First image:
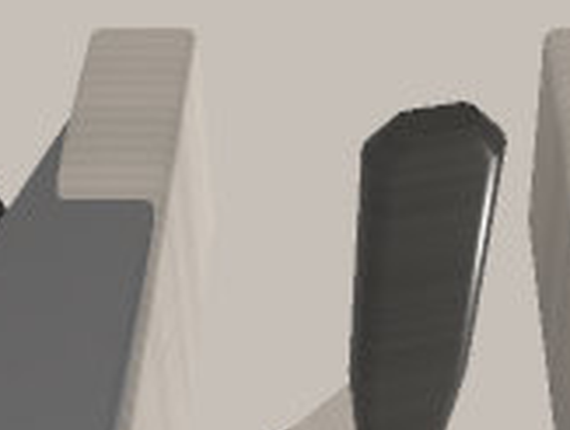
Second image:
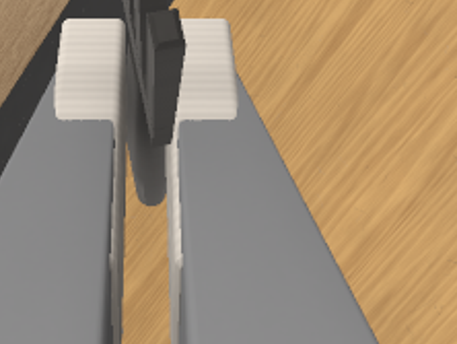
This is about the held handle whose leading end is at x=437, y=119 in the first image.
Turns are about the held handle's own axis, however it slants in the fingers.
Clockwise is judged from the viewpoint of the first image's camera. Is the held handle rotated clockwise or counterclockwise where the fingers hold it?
Clockwise
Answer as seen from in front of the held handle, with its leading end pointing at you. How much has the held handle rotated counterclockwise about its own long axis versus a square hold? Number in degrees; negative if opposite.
-11.3
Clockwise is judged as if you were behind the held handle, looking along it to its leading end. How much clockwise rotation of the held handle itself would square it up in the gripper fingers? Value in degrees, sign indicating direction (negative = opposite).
+11.3
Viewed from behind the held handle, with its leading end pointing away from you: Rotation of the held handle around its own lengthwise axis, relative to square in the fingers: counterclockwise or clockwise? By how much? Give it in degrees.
11.3° counterclockwise
